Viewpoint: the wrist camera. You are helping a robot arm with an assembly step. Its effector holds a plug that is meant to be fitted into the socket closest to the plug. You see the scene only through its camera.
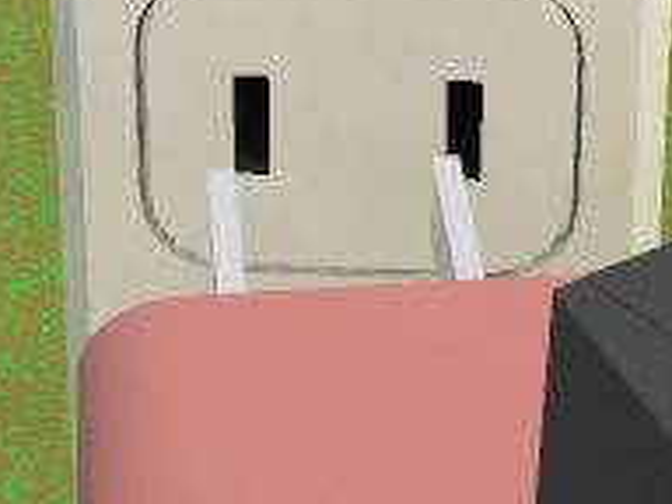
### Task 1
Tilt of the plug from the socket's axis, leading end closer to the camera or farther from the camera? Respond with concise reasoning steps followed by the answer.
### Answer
Leading end at (332, 201)
20 mm back along its center line: (371, 469)
If it were straight, that would be at (317, 429)
The difference has a component of 40.2 px farther from the camera
At about 16.1 px/mm, that's 40.2 / 16.1 = 2.5 mm
Its tail end leans asin(2.5 / 20) = 7° that way, so its leading end points closer to the camera
Answer: Closer

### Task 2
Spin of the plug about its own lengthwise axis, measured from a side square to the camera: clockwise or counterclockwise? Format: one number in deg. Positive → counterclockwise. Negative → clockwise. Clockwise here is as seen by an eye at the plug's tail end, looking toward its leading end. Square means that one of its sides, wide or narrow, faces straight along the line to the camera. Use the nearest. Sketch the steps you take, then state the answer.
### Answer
Across its leading end, its midline runs from (208, 208) to (457, 193)
Square to the camera, that would run from (209, 218) to (456, 183)
So it's rolled about 6° clockwise
Answer: -6

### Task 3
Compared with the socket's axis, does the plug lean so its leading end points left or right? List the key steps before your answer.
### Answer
Leading end at (332, 201)
20 mm back along its center line: (371, 469)
If it were straight, that would be at (317, 429)
The difference has a component of 57.2 px right
At about 20.0 px/mm, that's 57.2 / 20.0 = 2.9 mm
Its tail end leans asin(2.9 / 20) = 8° that way, so its leading end points left
Answer: Left

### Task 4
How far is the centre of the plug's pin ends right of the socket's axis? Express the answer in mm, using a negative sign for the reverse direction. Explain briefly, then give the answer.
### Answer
Leading end at (332, 201), socket at (357, 128)
Gap along the axis ≈ 8.6 mm
Pushed straight in, it lands at (338, 118)
Its miss has a component of 19.4 px left
Scale that way ≈ 16.75 px/mm
Offset = 19.4 / 16.75 = 1.2 mm
Answer: -1.2

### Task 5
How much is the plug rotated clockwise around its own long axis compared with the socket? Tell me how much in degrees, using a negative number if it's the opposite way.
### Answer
0

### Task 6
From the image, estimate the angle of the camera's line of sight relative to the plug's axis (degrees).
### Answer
42°

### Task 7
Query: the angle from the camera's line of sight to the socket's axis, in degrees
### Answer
33°

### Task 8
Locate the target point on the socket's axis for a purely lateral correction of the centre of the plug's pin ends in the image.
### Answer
(352, 210)
